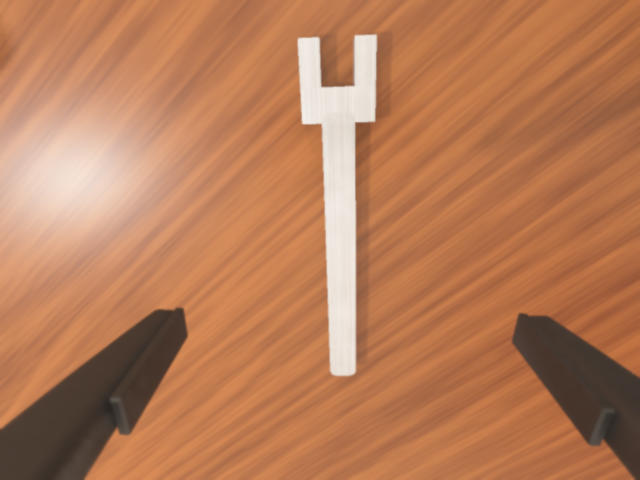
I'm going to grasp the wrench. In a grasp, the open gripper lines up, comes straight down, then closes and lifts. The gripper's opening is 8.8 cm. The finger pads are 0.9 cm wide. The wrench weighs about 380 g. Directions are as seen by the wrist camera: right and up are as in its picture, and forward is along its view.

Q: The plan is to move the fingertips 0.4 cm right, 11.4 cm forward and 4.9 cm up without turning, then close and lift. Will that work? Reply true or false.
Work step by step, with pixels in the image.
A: Open fingertips: (264, 195) and (414, 196)
Their height above the table: 1.3 cm
Way in: clear.
Between the pads: nothing. They close 0.2 cm short of it.
Answer: false

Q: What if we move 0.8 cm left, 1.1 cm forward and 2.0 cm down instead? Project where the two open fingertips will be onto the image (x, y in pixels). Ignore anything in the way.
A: (173, 378) and (465, 383)

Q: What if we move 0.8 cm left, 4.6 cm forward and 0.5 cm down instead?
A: (208, 308) and (430, 311)

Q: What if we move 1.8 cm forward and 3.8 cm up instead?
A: (207, 190) and (483, 192)

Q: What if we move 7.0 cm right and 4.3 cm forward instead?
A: (406, 296) and (633, 299)
